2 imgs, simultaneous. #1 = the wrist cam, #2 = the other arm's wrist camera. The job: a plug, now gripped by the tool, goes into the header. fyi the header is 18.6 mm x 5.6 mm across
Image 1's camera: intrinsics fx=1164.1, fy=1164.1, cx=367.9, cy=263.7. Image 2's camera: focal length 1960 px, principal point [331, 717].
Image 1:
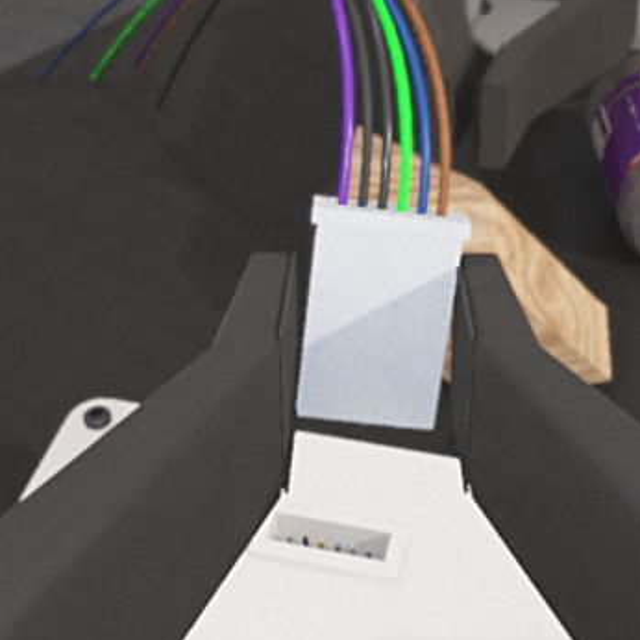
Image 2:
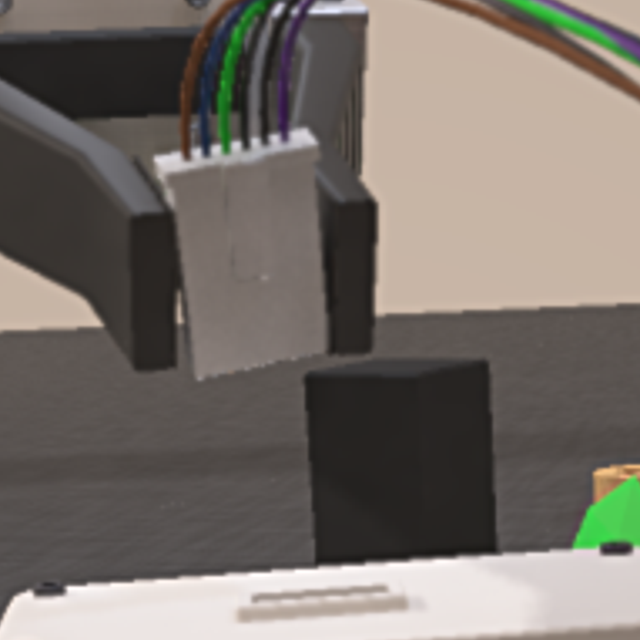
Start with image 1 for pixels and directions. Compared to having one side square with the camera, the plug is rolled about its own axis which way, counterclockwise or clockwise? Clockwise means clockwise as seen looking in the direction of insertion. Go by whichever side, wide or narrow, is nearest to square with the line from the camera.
Counterclockwise
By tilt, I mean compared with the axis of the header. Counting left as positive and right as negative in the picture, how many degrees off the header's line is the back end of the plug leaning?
-7°
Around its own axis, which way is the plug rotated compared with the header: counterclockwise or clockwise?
Counterclockwise
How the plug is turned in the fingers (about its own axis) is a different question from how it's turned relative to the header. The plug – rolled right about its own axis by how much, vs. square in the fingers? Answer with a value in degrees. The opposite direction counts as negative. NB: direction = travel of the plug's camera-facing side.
2
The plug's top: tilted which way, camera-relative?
Away from the camera.
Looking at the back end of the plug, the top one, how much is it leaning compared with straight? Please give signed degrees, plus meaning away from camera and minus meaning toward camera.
+22°
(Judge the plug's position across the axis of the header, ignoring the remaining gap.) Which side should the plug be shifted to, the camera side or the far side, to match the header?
The far side, 4.6 mm.
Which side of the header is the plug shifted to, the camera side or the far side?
The camera side, 4.6 mm.
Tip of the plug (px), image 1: [363, 415]
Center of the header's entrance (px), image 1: [329, 536]
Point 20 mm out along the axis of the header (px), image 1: [327, 447]
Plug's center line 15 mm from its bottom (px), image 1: [378, 309]
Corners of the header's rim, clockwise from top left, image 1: [275, 511], [392, 532], [384, 562], [265, 539]
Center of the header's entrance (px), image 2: [320, 593]
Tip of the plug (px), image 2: [258, 357]
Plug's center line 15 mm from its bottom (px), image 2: [247, 251]
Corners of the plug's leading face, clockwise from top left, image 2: [187, 363], [318, 335], [329, 352], [197, 380]
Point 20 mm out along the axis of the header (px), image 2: [310, 443]
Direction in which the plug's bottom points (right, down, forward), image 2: [0.07, 0.78, 0.62]
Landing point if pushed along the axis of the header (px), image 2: [275, 591]
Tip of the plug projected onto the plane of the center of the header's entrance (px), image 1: [362, 560]
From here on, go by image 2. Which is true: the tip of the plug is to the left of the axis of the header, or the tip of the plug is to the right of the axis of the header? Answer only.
Left
